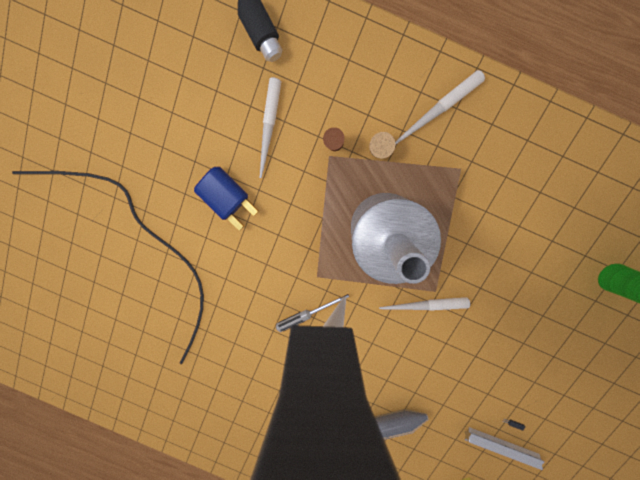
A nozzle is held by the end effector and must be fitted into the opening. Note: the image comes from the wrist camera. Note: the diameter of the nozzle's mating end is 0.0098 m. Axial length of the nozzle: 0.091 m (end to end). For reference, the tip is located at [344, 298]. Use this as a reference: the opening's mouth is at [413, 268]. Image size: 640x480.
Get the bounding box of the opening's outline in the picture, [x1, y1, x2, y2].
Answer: [401, 256, 426, 280]
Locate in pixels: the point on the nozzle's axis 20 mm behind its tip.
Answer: [339, 311]
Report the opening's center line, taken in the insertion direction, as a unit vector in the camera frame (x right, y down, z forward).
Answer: [0.09, -0.23, 0.97]
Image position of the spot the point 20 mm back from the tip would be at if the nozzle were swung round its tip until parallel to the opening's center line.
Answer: [344, 316]
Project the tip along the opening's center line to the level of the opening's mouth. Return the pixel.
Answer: [344, 295]
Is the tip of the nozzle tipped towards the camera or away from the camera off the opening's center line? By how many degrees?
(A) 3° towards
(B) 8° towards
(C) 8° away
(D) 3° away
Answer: C
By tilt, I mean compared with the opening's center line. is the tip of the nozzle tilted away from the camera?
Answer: yes
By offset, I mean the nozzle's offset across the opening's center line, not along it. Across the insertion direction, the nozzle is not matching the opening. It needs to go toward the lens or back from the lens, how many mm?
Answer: Toward the lens, 5.0 mm.
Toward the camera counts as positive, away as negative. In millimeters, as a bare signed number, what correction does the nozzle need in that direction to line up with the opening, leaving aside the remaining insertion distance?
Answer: 5.0
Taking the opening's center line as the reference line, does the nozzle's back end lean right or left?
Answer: left
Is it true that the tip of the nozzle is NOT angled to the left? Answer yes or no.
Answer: yes
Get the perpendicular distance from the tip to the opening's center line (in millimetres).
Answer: 40.7
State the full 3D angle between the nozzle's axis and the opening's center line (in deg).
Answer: 9
